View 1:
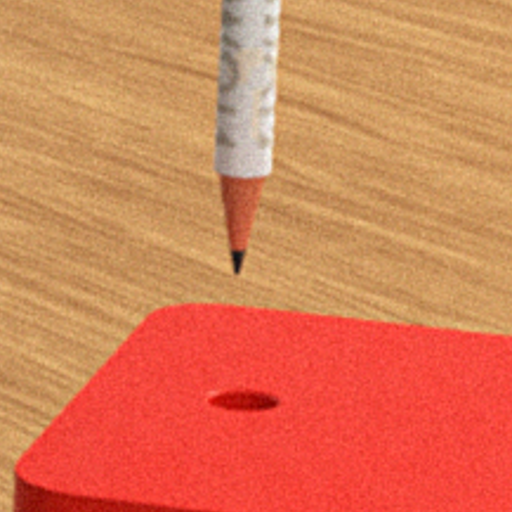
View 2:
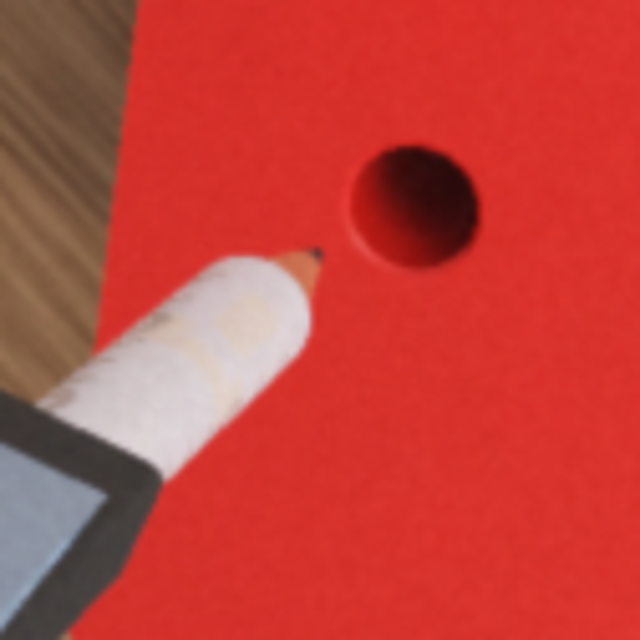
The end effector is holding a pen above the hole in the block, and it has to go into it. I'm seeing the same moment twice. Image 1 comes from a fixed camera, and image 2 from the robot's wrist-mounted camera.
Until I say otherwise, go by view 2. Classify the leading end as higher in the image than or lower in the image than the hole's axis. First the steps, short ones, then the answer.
Leading end at [318, 253], hole at [412, 209]
Gap along the axis ≈ 17.7 mm
Pushed straight in, it lands at [388, 193]
Its miss has a component of 15.7 px toward the top of the picture
Scale that way ≈ 12.73 px/mm
Offset = 15.7 / 12.73 = 1.2 mm
So: higher
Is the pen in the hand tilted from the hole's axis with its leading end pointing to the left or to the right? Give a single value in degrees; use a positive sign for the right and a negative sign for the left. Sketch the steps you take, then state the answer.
Leading end at [318, 253]
30 mm back along its center line: [163, 389]
If it were straight, that would be at [164, 384]
The difference has a component of 1.9 px to the left
At about 17.09 px/mm, that's 1.9 / 17.09 = 0.1 mm
Its rear end leans asin(0.1 / 30) = 0° that way
So: 0
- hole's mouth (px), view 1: [242, 399]
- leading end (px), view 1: [236, 274]
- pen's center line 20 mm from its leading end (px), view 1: [243, 133]
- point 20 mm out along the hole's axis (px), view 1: [250, 260]
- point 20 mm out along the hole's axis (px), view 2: [335, 279]
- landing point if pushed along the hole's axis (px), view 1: [230, 396]
